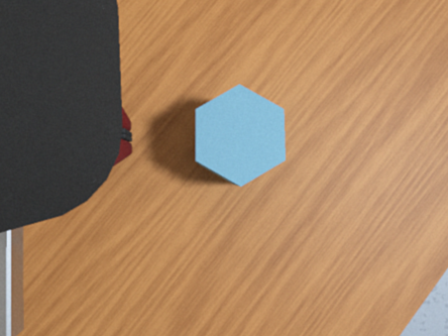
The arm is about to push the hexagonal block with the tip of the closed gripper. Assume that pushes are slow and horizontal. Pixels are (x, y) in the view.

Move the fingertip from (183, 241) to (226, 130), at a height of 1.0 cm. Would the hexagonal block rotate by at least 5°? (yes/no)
yes
